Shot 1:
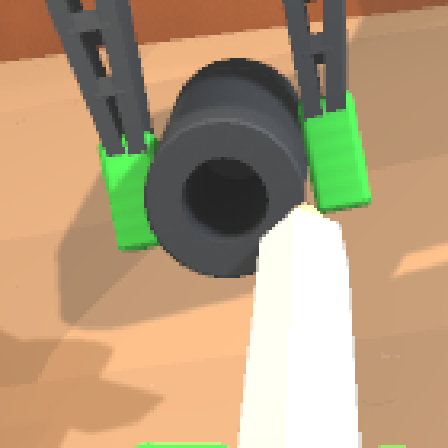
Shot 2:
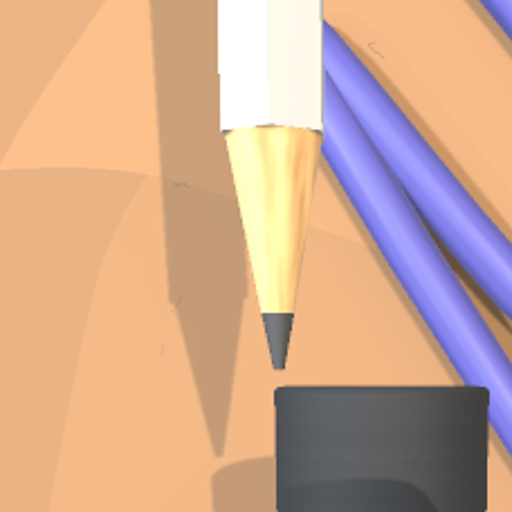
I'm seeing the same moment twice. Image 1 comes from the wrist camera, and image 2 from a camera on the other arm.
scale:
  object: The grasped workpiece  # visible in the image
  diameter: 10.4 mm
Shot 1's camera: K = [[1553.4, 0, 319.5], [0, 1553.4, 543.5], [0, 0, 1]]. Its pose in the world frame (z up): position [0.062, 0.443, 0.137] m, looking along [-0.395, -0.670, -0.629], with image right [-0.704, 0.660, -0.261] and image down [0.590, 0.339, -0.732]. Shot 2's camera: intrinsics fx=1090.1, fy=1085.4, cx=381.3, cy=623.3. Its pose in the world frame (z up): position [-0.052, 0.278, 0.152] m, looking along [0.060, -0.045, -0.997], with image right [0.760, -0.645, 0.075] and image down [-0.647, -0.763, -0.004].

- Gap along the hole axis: 1.5 mm
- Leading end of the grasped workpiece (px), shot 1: (305, 205)
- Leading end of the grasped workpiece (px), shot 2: (279, 370)
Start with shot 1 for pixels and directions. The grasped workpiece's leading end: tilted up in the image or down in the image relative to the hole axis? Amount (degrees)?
0°
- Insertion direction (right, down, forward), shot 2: [0.00, 0.97, 0.22]
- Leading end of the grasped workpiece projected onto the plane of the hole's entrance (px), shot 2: (279, 386)
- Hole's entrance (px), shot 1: (224, 200)
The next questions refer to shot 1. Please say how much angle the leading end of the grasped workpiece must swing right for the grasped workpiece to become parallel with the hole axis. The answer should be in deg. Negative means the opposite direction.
0
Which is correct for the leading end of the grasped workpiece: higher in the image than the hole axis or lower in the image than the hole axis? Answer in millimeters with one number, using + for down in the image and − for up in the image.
0.1
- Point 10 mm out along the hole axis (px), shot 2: (381, 276)
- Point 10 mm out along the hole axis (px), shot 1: (220, 222)
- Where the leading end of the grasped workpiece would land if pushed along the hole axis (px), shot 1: (305, 202)
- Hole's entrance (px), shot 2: (381, 386)
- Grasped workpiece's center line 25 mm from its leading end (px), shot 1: (304, 264)
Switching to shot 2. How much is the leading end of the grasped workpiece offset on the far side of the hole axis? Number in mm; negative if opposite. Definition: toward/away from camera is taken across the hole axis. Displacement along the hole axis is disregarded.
2.5
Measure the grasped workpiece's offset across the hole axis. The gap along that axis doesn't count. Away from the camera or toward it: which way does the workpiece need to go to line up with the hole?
toward
